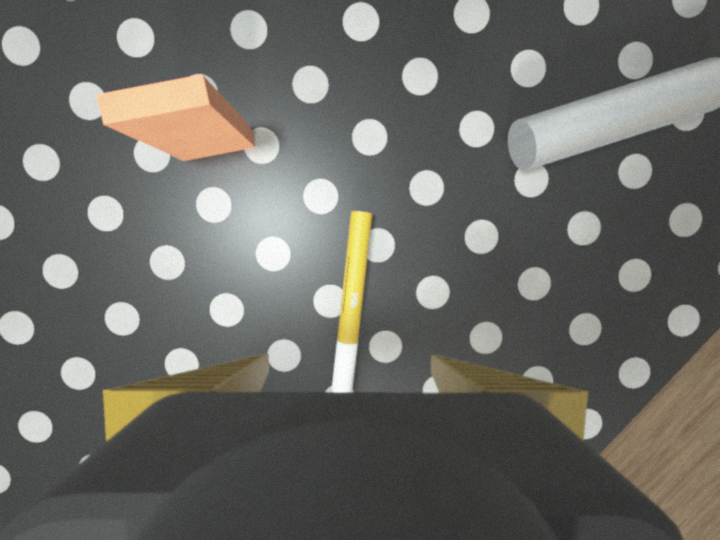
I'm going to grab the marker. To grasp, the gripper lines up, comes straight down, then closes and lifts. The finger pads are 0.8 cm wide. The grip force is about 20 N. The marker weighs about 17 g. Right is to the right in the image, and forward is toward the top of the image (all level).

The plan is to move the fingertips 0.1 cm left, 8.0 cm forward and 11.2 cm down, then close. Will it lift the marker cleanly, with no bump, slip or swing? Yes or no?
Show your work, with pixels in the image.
Open fingertips: [302, 201] and [396, 203]
Their height above the table: 0.9 cm
Way in: clear.
Between the pads: nothing. They close 0.3 cm to the side of it.
Answer: No

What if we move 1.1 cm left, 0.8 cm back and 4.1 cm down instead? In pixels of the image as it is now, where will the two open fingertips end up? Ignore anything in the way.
[267, 348] and [393, 349]

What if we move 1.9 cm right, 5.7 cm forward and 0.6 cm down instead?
[313, 230] and [474, 232]
